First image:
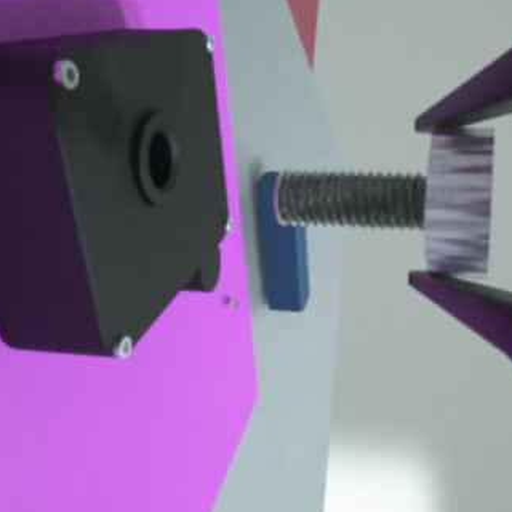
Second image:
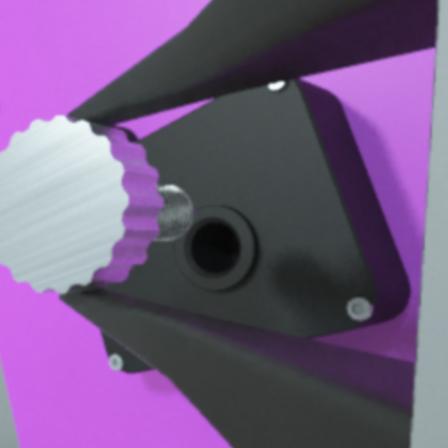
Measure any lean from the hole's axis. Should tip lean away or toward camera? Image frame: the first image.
toward
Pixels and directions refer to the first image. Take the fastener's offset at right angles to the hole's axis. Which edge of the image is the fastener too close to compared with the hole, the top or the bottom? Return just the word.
bottom
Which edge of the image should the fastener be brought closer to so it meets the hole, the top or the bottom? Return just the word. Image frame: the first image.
top
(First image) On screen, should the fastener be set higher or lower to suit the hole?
higher
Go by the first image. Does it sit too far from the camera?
No.
